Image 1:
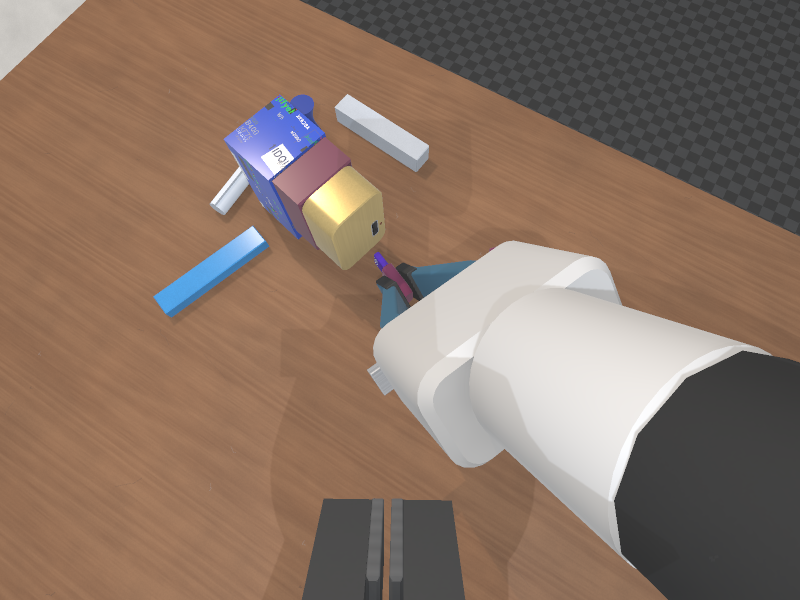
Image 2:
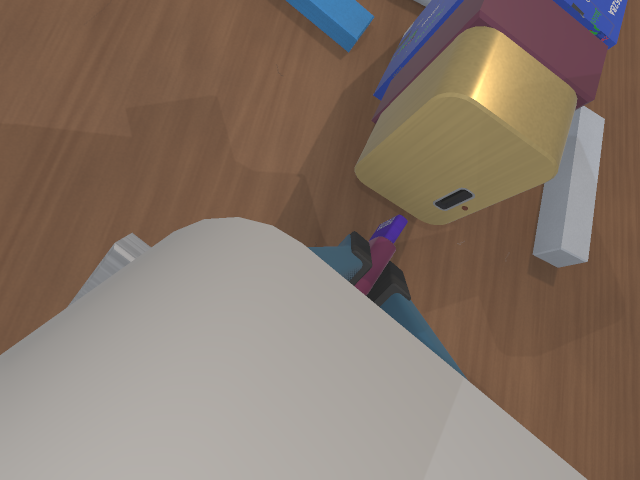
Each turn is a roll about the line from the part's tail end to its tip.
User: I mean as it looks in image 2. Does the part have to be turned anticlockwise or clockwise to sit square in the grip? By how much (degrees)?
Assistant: 0.0 deg

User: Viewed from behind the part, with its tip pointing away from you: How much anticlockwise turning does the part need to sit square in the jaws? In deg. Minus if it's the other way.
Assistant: 0.0
